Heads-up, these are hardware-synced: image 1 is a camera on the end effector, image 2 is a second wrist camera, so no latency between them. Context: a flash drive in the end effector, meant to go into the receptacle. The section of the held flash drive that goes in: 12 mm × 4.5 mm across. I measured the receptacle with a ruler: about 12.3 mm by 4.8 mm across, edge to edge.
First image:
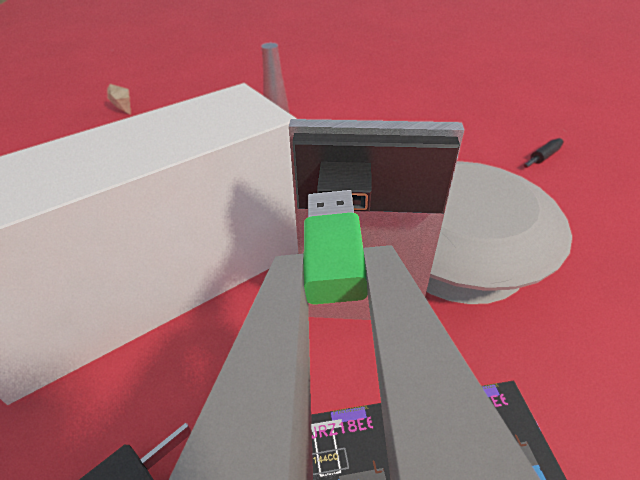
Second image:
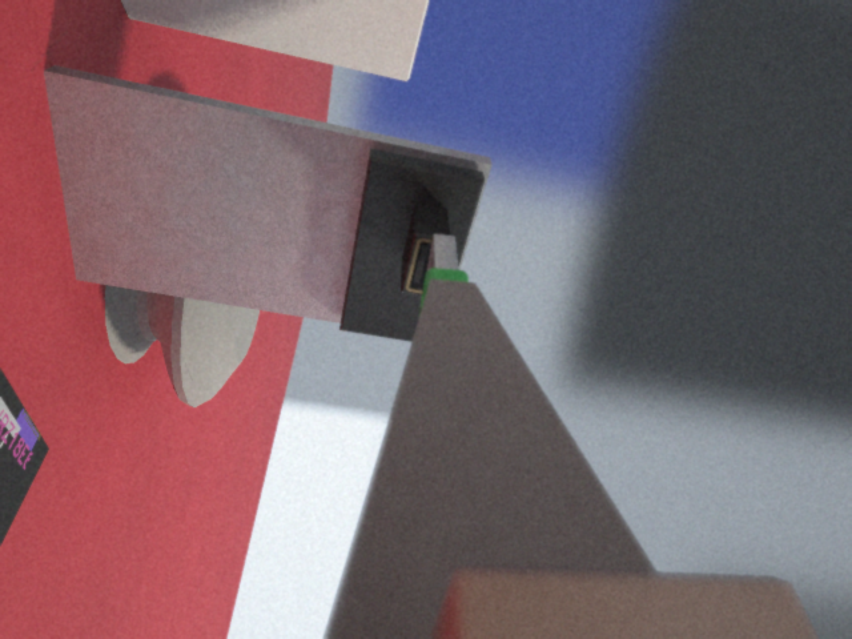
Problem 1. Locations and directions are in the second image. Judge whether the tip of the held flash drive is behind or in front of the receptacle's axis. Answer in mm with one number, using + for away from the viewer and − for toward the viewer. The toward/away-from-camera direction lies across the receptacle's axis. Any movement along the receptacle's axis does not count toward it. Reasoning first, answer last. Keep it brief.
The second image: tip at [439, 258], receptacle at [425, 267]
The first image: tip at [330, 198], receptacle at [343, 201]
Let g be the gap along the axis, d the offset away from the second image's camera, and s the offset to the right in the second image
s ≈ 3.3 mm
In the second image it looks -1.8 mm out along the axis: 0.53 g + 0.85 d - 0.02 s = -1.8
In the first image it looks -0.7 mm out along the axis: 0.62 g - 0.23 d - 0.75 s = -0.7
Solving: g = 1.7 mm, d = -3.1 mm
Answer: -3.1

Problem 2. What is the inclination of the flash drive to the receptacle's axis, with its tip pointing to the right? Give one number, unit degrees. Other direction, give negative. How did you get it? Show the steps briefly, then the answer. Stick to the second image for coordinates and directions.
Tip at [439, 258]
10 mm back along its center line: [442, 288]
If it were straight, that would be at [441, 284]
The difference has a component of 0.0 px to the right
At about 5.12 px/mm, that's 0.0 / 5.12 = 0.0 mm
Its rear end leans asin(0.0 / 10) = 0° that way
Answer: 0

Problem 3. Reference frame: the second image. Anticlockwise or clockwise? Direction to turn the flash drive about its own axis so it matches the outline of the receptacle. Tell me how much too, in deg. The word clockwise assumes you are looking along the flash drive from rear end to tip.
5° clockwise

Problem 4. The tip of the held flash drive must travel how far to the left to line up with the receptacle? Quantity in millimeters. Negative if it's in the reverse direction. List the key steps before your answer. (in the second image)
Tip at [439, 258], receptacle at [425, 267]
Gap along the axis ≈ 1.6 mm
Pushed straight in, it lands at [439, 254]
Its miss has a component of 15.3 px to the right
Scale that way ≈ 4.7 px/mm
Offset = 15.3 / 4.7 = 3.3 mm
Answer: 3.3

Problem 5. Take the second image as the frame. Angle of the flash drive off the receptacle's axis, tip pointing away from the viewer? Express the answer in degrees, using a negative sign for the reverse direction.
-6
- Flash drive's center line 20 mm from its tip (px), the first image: [333, 246]
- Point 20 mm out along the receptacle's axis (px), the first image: [341, 250]
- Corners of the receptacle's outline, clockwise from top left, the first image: [322, 194], [365, 195], [365, 208], [322, 207]
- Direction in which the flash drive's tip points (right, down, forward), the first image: [-0.02, -0.67, 0.74]
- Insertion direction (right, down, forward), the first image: [0.08, -0.69, 0.72]
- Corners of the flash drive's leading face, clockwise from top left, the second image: [433, 233], [455, 235], [446, 281], [425, 279]
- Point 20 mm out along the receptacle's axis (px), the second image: [427, 323]
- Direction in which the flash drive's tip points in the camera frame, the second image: [-0.02, -0.67, 0.74]
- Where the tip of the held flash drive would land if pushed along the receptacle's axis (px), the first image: [330, 194]
